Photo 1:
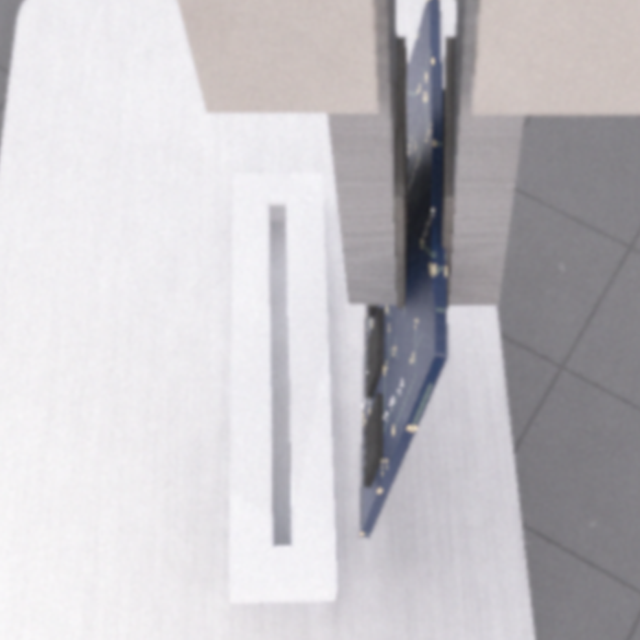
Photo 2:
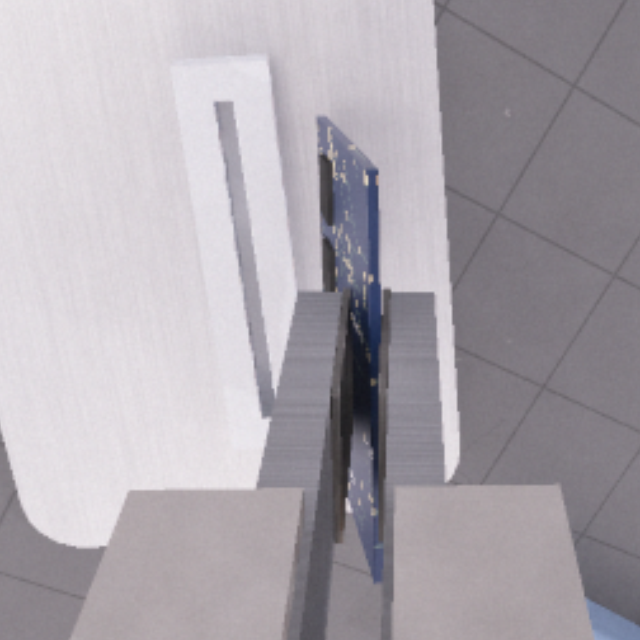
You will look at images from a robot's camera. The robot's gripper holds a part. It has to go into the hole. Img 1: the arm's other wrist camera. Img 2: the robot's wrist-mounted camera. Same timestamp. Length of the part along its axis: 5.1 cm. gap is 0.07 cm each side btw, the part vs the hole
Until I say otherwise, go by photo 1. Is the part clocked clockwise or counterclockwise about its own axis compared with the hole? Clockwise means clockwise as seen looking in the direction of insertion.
Clockwise

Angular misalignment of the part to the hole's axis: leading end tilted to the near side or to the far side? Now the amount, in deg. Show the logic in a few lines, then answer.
Leading end at (368, 359)
50 mm back along its center line: (436, 155)
If it were straight, that would be at (395, 177)
The difference has a component of 27.1 px to the far side
At about 6.54 px/mm, that's 27.1 / 6.54 = 4.1 mm
Its tail end leans asin(4.1 / 50) = 5° that way, so its leading end points to the near side
Answer: 5° to the near side

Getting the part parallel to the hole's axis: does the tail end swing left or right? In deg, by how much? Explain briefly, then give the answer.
Leading end at (368, 359)
50 mm back along its center line: (436, 155)
If it were straight, that would be at (395, 177)
The difference has a component of 40.7 px right
At about 8.08 px/mm, that's 40.7 / 8.08 = 5.0 mm
Its tail end leans asin(5.0 / 50) = 6° that way, so its leading end points left
Answer: 6° left
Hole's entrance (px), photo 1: (280, 361)
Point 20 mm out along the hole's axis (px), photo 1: (281, 300)
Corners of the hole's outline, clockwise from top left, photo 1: (269, 203), (286, 203), (292, 545), (272, 546)
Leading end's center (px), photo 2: (326, 283)
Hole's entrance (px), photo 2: (248, 270)
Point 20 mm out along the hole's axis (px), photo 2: (243, 313)
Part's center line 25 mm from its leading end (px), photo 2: (347, 328)
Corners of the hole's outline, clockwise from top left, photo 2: (214, 102), (232, 100), (277, 416), (261, 418)
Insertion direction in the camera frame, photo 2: [-0.19, -0.38, 0.90]
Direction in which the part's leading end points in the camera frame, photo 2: [-0.30, -0.30, 0.91]
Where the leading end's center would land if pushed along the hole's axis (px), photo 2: (326, 273)
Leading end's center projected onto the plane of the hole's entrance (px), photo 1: (366, 373)

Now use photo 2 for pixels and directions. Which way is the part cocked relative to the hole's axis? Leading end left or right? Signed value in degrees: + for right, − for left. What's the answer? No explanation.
-6
